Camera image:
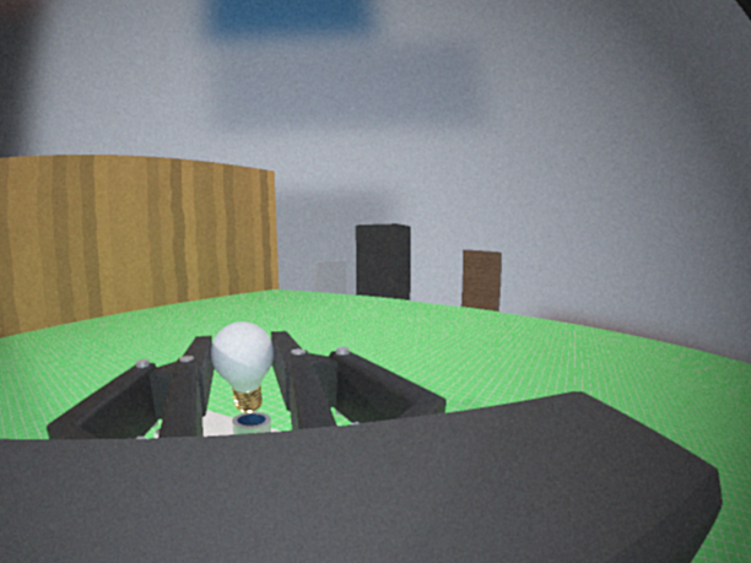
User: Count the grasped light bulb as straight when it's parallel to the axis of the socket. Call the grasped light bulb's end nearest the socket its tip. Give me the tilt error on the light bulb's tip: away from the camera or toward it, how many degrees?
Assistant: Away from the camera, 22°

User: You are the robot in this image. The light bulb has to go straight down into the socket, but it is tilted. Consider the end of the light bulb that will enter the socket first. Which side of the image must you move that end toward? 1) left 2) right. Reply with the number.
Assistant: 1

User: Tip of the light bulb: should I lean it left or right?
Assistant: Left.
